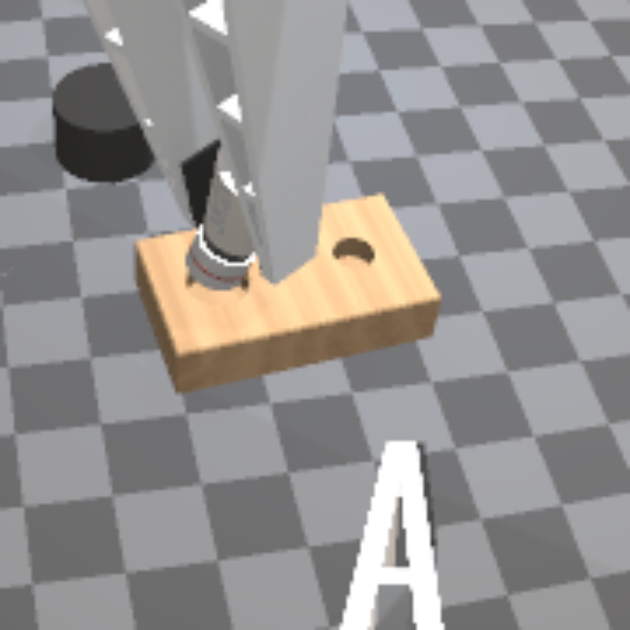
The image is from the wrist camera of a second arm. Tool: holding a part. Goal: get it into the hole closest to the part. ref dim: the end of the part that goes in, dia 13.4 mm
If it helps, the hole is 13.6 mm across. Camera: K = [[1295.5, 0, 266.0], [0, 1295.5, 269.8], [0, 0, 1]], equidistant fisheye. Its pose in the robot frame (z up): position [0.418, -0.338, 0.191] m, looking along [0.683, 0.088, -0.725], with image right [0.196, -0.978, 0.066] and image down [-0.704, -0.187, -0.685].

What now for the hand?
Swing the part's top 18.4° left, pivoting on its tip. Move the part 0.1 cm right. Then guide it straight in.
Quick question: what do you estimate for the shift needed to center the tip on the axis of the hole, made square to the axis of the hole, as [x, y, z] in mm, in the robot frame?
[-0.1, -1.0, 0.0]
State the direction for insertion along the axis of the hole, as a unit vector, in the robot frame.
[0.00, 0.00, -1.00]
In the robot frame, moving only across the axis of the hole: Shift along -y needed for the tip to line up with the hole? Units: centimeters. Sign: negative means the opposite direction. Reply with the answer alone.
0.1
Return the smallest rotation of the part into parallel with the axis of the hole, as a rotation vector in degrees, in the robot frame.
[-18, -3, 0]
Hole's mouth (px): (217,280)
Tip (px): (213,268)
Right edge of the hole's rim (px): (248,282)
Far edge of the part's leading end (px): (214,247)
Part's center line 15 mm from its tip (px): (238,222)
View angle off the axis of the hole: 42.9°
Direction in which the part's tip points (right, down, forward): [-0.38, 0.63, 0.68]
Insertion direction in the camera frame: [-0.07, 0.69, 0.73]
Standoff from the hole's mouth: 0.4 cm
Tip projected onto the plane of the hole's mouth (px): (212,279)
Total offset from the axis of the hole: 0.1 cm
